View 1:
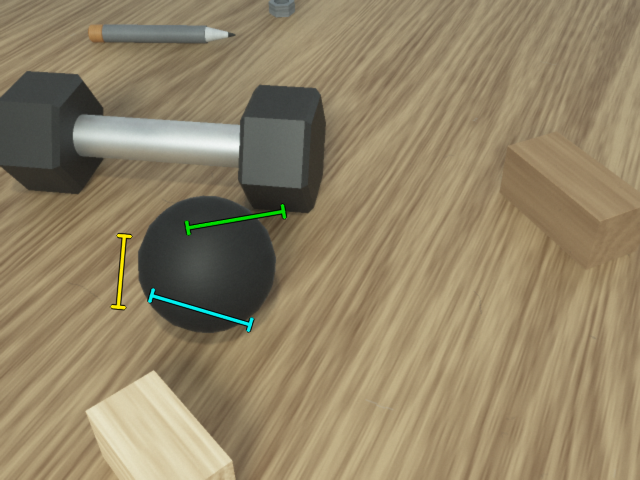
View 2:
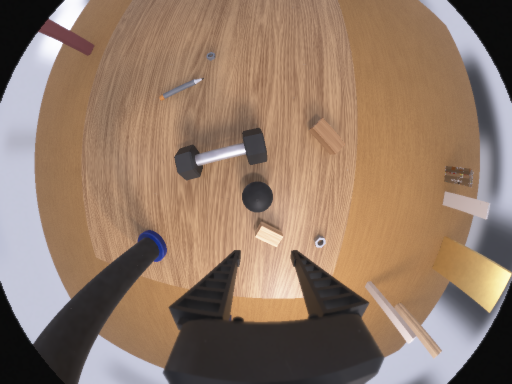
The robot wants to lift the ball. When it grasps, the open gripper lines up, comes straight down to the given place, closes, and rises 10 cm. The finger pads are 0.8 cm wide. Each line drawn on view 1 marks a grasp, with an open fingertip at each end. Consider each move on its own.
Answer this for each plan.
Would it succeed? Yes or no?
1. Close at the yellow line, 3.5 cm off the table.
No
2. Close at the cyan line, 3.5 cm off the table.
No
